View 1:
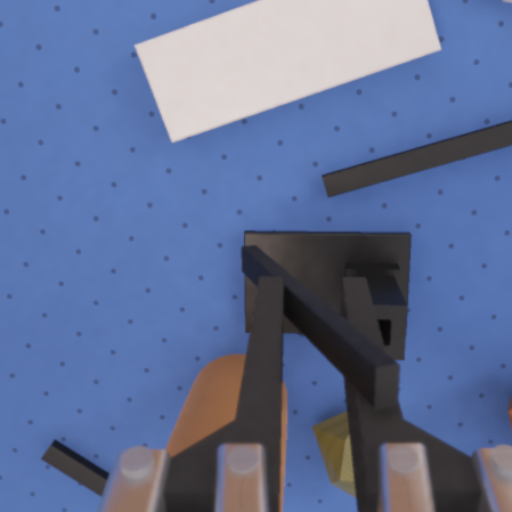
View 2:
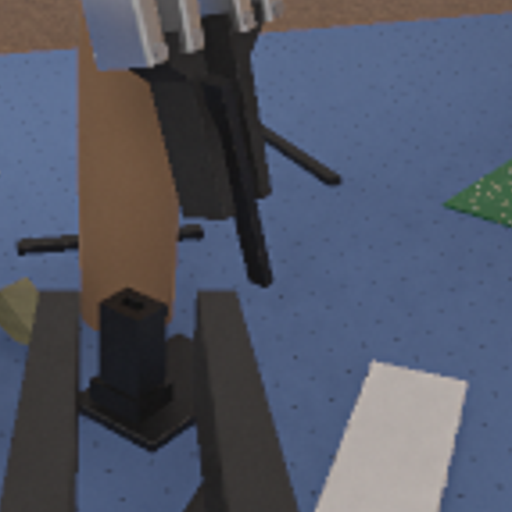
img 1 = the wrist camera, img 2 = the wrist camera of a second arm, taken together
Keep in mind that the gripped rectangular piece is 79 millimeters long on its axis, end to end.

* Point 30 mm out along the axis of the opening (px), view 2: [134, 215]
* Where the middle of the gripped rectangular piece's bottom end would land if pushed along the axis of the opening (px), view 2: [260, 283]
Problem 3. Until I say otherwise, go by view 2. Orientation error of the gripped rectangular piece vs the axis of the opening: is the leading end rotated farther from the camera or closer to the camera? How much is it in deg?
Farther, 17 deg
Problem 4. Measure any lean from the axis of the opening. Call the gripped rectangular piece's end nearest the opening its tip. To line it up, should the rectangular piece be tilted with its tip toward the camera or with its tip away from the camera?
Tilt it 17° with its tip toward the camera.
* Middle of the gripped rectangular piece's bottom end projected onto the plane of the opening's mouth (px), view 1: [249, 257]
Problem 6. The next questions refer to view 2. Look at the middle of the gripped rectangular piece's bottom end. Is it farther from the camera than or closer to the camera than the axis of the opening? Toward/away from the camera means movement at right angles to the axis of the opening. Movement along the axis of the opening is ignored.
Farther
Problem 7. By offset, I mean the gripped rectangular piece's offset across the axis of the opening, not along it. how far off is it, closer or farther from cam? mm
farther, 16.5 mm
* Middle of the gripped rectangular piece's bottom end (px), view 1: [249, 258]
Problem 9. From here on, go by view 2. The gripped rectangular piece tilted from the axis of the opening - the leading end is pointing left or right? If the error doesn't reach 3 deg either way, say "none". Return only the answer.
Right
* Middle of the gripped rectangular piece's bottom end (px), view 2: [261, 280]
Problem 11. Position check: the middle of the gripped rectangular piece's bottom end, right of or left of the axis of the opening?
Right
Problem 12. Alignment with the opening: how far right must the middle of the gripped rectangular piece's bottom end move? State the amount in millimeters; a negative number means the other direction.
-39.3
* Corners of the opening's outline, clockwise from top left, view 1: [373, 319], [391, 319], [390, 346], [372, 346]
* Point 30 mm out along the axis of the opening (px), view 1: [396, 382]
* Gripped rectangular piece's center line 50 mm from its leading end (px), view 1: [318, 322]
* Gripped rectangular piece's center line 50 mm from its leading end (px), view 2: [234, 161]
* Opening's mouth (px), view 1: [381, 333]
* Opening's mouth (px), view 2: [132, 303]
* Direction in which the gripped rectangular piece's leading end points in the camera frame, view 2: [0.24, 0.72, 0.65]
